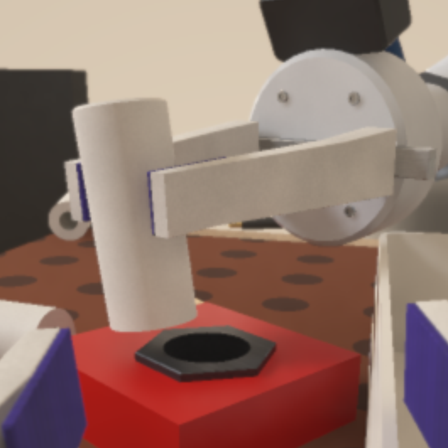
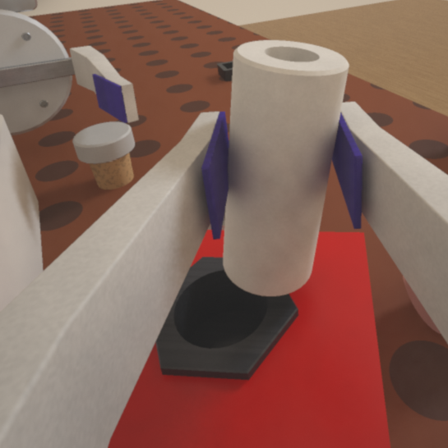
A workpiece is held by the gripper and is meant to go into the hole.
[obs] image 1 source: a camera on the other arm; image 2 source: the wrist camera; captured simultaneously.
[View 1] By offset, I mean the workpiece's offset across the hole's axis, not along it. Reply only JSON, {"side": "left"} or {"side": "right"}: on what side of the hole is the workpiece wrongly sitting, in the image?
{"side": "left"}

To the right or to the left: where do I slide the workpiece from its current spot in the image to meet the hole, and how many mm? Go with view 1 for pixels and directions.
To the right, 17.0 mm

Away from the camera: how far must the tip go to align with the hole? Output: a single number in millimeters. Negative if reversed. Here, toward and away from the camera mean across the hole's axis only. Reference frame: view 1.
-4.0

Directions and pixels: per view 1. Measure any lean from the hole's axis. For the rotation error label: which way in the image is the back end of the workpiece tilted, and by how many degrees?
Left, 7°

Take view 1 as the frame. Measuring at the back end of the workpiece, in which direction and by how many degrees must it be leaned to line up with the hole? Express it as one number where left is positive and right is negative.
-7°

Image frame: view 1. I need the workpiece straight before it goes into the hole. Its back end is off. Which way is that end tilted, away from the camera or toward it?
Away from the camera.

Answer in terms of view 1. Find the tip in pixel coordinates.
(154,320)

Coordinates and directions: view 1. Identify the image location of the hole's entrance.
(207,346)

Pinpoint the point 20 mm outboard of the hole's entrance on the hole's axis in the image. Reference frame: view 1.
(206,287)

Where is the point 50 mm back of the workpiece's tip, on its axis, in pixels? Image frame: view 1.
(128,162)

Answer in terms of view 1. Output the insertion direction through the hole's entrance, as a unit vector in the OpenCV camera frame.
[-0.01, 0.93, 0.37]

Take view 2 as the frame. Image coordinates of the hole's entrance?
(221,305)

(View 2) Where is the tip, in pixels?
(268,260)

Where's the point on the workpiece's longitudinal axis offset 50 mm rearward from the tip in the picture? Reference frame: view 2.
(284,116)

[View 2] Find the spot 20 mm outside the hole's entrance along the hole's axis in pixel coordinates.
(212,255)

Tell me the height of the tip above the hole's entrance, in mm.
8.0 mm

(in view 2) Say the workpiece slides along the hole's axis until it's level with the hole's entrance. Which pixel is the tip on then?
(269,278)

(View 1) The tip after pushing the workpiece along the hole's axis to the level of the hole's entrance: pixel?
(154,343)
